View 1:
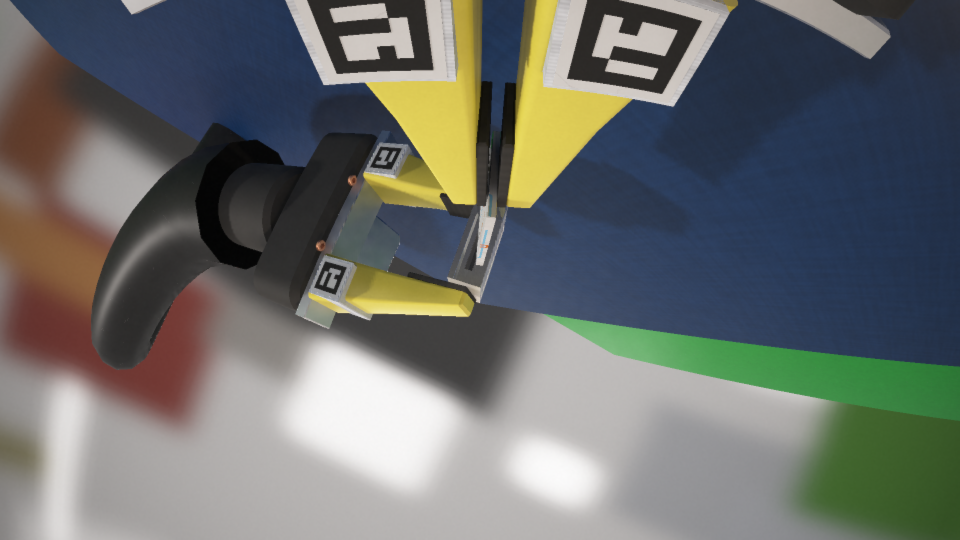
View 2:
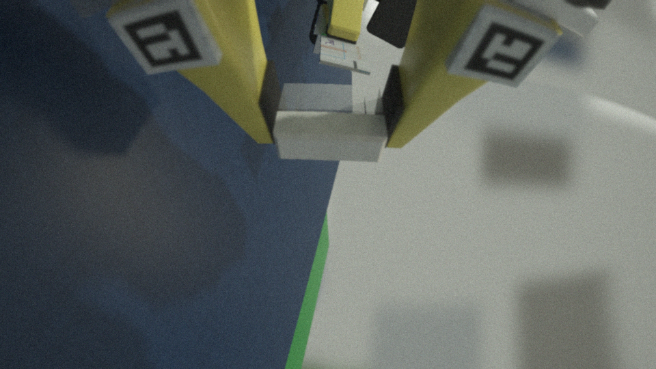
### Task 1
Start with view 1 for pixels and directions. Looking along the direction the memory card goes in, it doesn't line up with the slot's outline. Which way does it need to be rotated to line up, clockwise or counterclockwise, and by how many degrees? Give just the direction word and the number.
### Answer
clockwise 14

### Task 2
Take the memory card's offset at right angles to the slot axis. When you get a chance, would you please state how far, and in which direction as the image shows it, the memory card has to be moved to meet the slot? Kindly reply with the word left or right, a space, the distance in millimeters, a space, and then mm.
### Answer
left 1 mm

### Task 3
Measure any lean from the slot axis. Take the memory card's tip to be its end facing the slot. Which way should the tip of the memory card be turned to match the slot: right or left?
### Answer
Right

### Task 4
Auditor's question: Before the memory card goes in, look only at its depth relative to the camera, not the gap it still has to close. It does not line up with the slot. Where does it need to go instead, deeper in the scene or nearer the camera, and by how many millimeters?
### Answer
Deeper in the scene, 6 mm
